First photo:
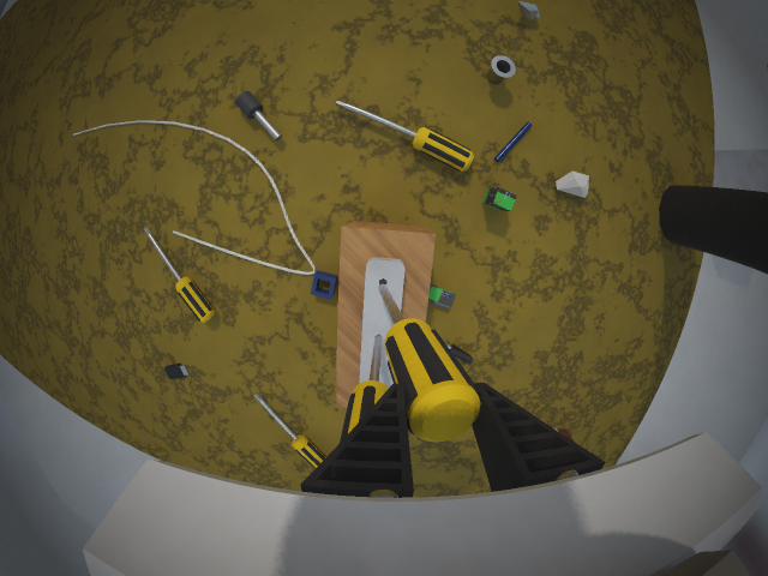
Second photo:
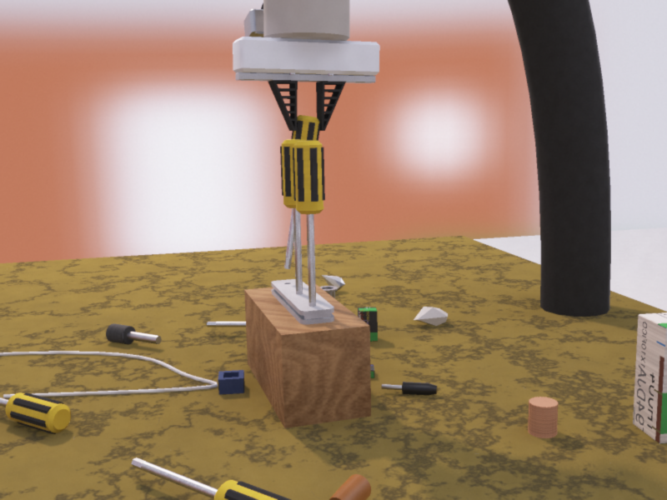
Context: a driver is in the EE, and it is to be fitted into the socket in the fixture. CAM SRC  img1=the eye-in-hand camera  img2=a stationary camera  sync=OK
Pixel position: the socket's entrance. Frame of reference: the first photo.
[383, 282]

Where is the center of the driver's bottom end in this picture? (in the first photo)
[382, 287]

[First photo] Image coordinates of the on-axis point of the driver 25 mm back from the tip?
[388, 299]

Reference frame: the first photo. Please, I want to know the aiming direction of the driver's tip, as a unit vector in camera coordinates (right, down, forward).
[-0.14, -0.27, 0.95]

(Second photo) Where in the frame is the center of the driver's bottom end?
[287, 268]

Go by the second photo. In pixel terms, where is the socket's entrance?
[287, 283]

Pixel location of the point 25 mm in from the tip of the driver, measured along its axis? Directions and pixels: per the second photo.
[290, 241]

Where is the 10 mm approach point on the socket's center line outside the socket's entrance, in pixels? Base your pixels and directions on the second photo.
[287, 272]

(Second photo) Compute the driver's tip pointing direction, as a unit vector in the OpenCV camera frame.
[-0.14, 0.98, 0.12]

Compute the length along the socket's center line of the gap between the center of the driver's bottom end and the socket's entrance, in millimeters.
14 mm

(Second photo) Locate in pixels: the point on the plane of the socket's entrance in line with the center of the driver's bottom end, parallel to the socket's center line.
[287, 283]

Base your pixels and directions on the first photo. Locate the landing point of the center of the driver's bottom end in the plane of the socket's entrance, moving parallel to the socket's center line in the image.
[383, 282]

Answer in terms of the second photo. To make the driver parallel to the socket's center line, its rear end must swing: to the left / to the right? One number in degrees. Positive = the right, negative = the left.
-9.6

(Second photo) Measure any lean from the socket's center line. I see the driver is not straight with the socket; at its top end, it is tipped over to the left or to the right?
It is tipped to the right.

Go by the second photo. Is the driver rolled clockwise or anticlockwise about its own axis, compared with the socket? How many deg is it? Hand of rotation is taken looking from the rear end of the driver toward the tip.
Hard to tell from this view: probably between 24.0° clockwise and 12.0° anticlockwise. I'd look again from closer, or from another side.

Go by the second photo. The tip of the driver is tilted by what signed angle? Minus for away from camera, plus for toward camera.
+2.5°

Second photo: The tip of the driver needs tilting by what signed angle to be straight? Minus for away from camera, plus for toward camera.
-2.5°
